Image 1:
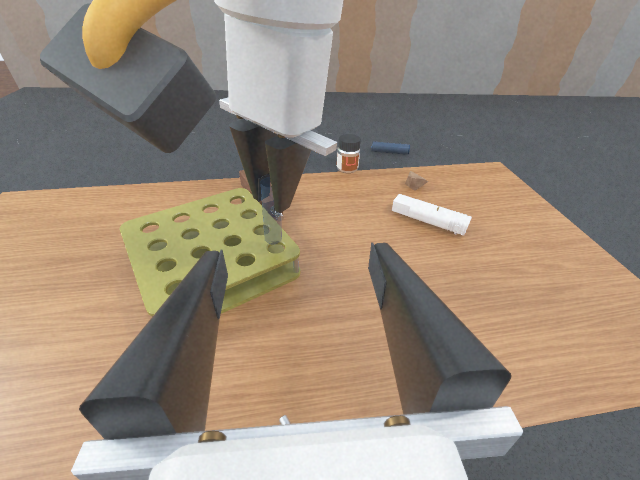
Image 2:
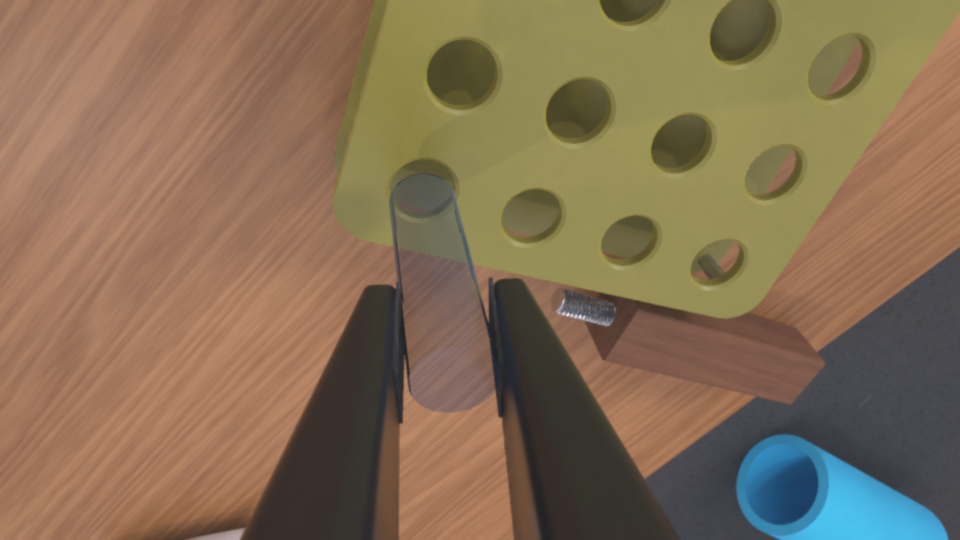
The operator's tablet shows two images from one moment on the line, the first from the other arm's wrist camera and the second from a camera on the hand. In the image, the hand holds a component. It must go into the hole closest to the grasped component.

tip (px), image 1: (273, 239)
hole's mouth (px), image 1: (276, 246)
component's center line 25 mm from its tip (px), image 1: (272, 214)
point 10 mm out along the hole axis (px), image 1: (275, 237)
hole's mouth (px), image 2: (423, 191)
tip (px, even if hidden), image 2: (422, 200)
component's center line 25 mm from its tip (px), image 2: (434, 269)
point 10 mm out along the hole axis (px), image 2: (427, 212)
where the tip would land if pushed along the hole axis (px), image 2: (417, 176)
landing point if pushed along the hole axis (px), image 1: (274, 249)

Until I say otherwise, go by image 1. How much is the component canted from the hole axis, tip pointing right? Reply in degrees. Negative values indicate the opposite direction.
-2

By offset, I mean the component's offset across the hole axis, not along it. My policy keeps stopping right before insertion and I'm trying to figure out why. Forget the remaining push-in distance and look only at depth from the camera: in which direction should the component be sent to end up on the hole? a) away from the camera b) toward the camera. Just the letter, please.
a

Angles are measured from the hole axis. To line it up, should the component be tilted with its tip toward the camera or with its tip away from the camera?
Tilt it 2° with its tip away from the camera.

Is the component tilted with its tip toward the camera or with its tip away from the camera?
It's tilted 2° with its tip toward the camera.
